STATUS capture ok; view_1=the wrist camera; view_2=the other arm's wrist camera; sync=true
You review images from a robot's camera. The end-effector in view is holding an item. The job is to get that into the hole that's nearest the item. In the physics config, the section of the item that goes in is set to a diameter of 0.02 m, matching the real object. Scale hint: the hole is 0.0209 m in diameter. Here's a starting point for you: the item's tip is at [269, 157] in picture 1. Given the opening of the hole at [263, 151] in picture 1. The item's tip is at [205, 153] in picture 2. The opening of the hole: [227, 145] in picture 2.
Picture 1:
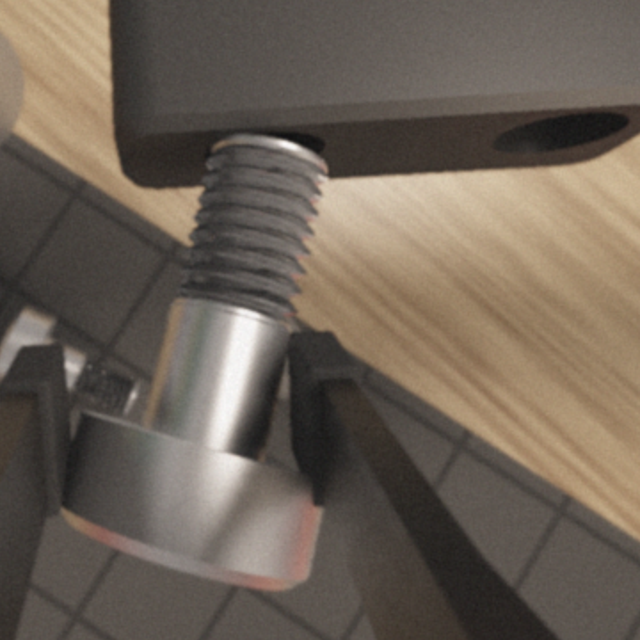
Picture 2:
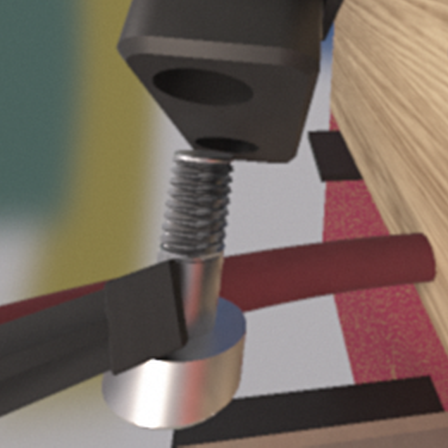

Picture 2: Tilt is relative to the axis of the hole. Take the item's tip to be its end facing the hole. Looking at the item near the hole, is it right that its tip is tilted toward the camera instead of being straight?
Yes
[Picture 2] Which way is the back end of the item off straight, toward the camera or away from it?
Away from the camera, by 17°.
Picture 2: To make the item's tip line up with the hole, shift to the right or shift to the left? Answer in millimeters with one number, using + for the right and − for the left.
6.4
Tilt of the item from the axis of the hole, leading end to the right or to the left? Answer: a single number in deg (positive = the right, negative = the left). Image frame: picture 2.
-2
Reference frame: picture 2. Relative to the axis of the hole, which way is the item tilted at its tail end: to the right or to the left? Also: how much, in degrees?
right, 2°
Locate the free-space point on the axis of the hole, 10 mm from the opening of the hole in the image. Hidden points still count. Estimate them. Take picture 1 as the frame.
[268, 207]
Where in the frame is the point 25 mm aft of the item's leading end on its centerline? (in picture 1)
[234, 303]
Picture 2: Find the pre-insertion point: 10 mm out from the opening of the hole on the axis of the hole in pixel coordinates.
[222, 178]
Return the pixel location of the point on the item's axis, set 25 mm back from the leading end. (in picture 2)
[193, 239]
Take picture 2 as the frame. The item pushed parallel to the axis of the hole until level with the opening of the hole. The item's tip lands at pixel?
[206, 143]
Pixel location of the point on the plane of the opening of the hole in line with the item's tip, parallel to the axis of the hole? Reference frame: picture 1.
[267, 139]
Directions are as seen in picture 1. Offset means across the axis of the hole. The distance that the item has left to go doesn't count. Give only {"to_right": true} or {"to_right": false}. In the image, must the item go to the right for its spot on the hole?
{"to_right": false}
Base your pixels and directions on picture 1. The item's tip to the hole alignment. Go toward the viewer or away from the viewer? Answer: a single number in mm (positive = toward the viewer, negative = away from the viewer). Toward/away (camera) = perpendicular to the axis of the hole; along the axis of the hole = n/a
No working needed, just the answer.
-6.5
